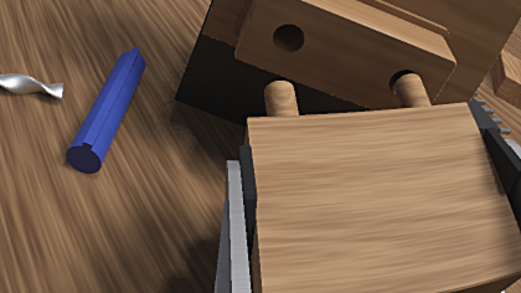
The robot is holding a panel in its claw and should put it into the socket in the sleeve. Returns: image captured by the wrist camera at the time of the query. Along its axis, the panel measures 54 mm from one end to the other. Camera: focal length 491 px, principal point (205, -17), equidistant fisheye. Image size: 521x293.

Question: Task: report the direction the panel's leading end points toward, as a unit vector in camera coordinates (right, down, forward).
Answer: [-0.02, -0.60, 0.80]

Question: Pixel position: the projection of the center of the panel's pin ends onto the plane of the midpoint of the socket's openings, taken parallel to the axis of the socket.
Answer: (343, 72)

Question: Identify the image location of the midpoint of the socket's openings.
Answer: (348, 61)

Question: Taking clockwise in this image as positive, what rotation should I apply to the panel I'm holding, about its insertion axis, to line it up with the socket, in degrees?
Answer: +17°

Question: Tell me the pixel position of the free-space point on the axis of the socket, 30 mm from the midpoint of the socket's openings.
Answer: (358, 137)

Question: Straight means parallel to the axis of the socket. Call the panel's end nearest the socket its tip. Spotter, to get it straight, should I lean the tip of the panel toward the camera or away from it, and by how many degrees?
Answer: Away from the camera, 19°

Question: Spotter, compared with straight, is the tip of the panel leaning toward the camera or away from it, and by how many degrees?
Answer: Toward the camera, 19°

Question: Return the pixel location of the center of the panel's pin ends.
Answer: (345, 85)

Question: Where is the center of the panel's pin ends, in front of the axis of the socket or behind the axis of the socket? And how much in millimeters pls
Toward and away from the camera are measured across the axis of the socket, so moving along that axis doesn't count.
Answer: Behind, 2.7 mm

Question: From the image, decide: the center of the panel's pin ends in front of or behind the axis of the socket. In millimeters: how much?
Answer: Behind, 2.7 mm

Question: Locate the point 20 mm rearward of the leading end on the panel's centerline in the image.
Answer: (364, 156)

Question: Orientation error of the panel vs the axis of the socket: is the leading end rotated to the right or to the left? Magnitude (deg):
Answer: Left, 7°

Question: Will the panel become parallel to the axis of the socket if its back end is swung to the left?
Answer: Yes

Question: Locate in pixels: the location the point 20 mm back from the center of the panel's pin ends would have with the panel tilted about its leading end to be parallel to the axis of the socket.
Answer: (350, 138)

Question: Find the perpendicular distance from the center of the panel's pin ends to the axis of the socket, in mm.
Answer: 3.1 mm
